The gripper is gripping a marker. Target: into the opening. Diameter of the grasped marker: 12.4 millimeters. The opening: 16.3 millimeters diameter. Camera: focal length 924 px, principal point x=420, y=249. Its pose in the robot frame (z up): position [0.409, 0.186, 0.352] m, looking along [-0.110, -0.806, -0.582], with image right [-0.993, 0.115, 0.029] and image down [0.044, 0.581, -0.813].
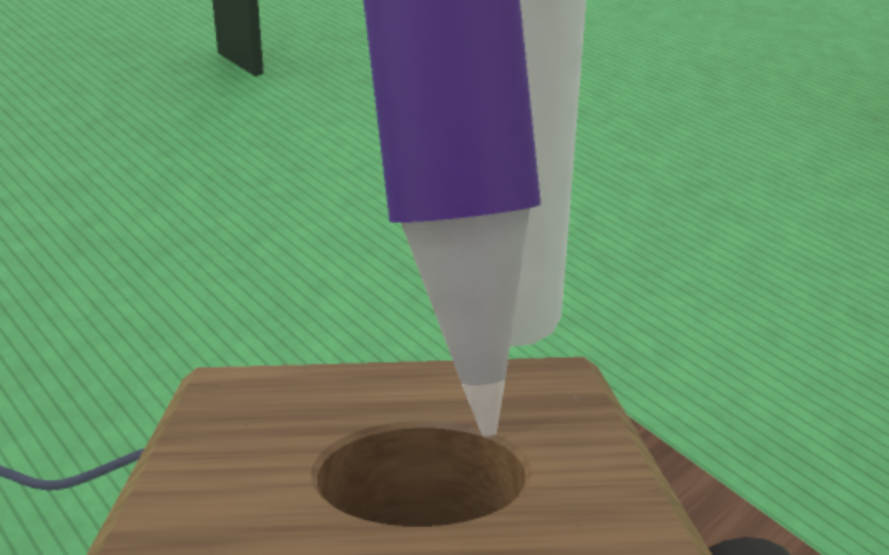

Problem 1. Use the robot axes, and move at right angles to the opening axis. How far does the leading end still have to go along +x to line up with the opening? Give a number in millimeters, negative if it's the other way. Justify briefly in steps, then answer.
Move right ≈ -5.5 mm, along [-0.99, 0.14, 0.06]
Move to the far side ≈ -4.8 mm, along [-0.15, -0.92, -0.36]
x: -5.5 × -0.99 + -4.8 × -0.15 = 6.2 mm
Final answer: 6.2

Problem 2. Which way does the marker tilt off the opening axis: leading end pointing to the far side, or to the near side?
Near side

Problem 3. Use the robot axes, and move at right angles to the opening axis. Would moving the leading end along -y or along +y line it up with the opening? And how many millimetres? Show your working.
Move right ≈ -5.5 mm, along [-0.99, 0.14, 0.06]
Move to the far side ≈ -4.8 mm, along [-0.15, -0.92, -0.36]
y: -5.5 × 0.14 + -4.8 × -0.92 = 3.6 mm
Final answer: +y, 3.6 mm

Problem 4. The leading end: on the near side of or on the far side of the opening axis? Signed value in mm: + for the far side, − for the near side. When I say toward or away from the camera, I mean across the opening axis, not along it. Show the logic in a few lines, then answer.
Leading end at x=489, y=433, opening at x=421, y=467
Gap along the axis ≈ 0.6 mm
Pushed straight in, it lands at x=489, y=440
Its miss has a component of 27.6 px to the far side
Scale that way ≈ 5.71 px/mm
Offset = 27.6 / 5.71 = 4.8 mm
Final answer: 4.8

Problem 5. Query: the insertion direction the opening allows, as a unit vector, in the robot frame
[0.00, 0.36, -0.93]

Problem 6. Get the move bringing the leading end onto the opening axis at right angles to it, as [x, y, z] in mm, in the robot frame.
[6.2, 3.7, 1.4]

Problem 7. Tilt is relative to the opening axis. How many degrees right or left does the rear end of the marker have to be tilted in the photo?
6° right.

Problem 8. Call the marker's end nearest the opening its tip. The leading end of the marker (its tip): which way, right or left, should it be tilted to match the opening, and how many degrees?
Left, 6°

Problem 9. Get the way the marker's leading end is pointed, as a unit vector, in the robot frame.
[-0.08, 0.51, -0.85]

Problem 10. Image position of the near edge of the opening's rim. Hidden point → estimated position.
x=417, y=523

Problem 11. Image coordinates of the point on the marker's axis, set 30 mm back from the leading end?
x=449, y=71

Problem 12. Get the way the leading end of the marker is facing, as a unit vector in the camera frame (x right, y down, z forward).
[0.11, 0.99, 0.09]

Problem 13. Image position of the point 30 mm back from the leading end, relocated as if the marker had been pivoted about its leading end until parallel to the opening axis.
x=490, y=67
